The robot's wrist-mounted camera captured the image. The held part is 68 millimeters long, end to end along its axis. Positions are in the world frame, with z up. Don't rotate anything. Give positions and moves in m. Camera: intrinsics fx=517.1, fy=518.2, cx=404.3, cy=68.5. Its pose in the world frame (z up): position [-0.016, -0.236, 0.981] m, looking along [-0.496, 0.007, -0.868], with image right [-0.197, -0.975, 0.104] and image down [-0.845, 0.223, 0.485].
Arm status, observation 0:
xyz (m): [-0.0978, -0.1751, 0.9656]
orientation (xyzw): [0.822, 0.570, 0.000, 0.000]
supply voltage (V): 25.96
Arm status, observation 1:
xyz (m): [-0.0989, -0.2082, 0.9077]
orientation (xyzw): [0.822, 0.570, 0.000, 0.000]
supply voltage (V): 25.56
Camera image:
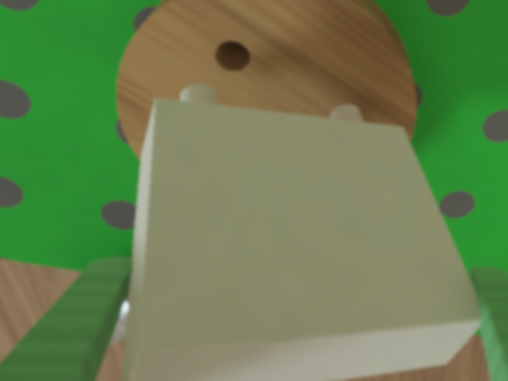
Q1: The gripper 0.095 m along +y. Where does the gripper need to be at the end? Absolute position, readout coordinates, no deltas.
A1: [-0.0989, -0.1132, 0.9077]
